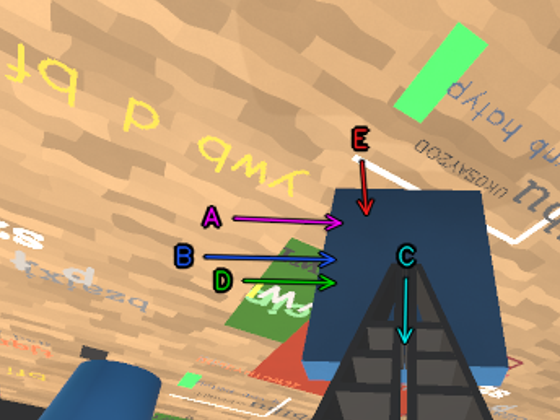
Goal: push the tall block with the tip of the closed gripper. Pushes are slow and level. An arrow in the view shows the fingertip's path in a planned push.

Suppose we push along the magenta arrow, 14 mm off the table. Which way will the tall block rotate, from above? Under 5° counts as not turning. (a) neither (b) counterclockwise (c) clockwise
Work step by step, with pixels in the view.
The push goes from (234, 218) to (340, 223).
In the view, it goes mostly right.
The center of mass is at (406, 273). Projected to the push's height, it's at (407, 223).
The push's line passes through the center of mass.
Pushing right, through the center of mass, slides it with almost no turn.
Answer: a
